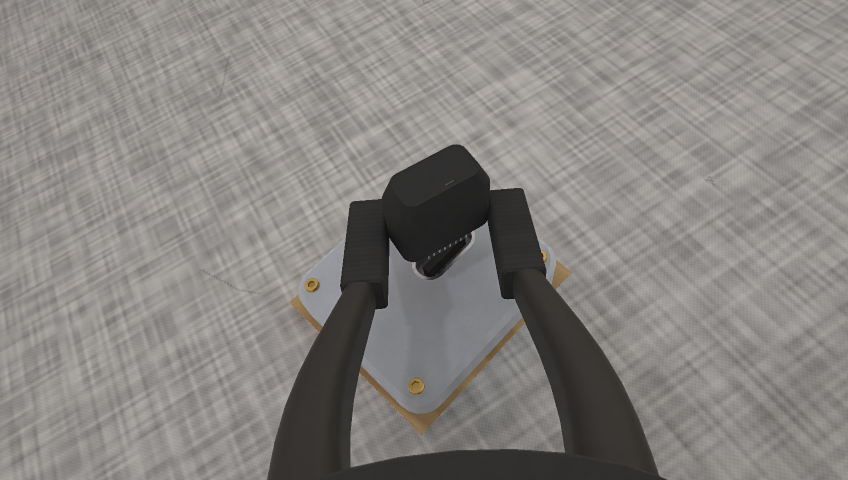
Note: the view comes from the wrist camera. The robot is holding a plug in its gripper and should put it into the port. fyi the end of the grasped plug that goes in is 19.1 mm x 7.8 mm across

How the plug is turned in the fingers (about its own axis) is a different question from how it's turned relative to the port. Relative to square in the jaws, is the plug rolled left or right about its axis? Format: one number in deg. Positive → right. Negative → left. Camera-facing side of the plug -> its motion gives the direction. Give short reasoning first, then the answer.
Across its leading end, its midline runs from (408, 255) to (469, 221)
Square in the fingers, that would run from (403, 241) to (475, 235)
So it's rolled about 28° right
So: 28
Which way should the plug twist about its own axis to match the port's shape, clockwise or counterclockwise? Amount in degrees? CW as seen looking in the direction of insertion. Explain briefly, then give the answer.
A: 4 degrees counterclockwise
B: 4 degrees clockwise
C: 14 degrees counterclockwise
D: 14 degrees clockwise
Across its leading end, its midline runs from (408, 255) to (469, 221)
Matched to the port, that would run from (414, 261) to (464, 216)
So it's rolled about 14° clockwise
So: C
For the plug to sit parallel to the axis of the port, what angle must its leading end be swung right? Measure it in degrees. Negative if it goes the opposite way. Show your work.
Leading end at (439, 238)
20 mm back along its center line: (436, 194)
If it were straight, that would be at (432, 197)
The difference has a component of 4.3 px right
At about 4.29 px/mm, that's 4.3 / 4.29 = 1.0 mm
Its rear end leans asin(1.0 / 20) = 3° that way, so its leading end points left
So: 3
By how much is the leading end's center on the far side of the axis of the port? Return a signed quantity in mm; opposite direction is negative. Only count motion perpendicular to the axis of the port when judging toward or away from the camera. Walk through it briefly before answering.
Leading end at (439, 238), port at (443, 250)
Gap along the axis ≈ 12.7 mm
Pushed straight in, it lands at (443, 259)
Its miss has a component of 9.3 px to the near side
Scale that way ≈ 3.14 px/mm
Offset = 9.3 / 3.14 = 3.0 mm
So: -3.0
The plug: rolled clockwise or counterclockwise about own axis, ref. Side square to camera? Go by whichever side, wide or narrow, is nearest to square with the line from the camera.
Counterclockwise
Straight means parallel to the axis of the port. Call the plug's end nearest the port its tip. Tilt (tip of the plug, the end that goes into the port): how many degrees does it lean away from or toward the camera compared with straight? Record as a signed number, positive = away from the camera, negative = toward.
-2°
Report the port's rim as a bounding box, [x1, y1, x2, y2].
[415, 224, 471, 276]
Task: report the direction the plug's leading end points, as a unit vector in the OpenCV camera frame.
[0.06, 0.51, 0.86]
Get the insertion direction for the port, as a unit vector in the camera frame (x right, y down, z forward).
[0.11, 0.47, 0.88]
